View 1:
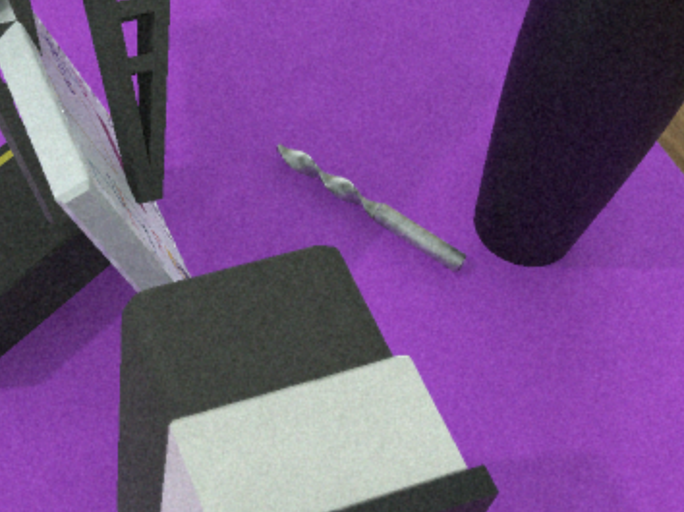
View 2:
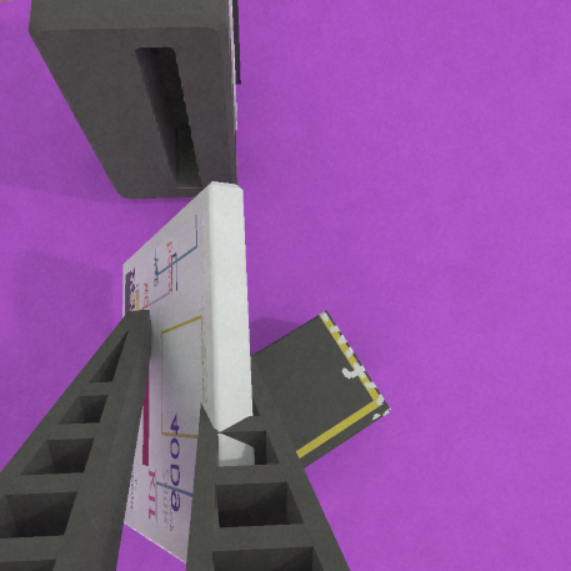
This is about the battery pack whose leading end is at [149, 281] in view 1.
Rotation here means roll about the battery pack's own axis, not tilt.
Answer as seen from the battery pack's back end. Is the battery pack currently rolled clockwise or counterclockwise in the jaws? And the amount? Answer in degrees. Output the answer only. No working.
Clockwise, 25 degrees
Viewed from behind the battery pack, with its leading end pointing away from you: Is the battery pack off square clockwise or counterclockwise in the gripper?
Clockwise
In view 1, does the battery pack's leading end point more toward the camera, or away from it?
Toward
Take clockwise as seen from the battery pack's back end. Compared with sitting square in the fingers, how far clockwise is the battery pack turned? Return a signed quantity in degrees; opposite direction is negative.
25
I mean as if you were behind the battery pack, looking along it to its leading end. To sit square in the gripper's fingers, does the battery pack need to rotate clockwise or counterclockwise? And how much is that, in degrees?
Counterclockwise, 25 degrees
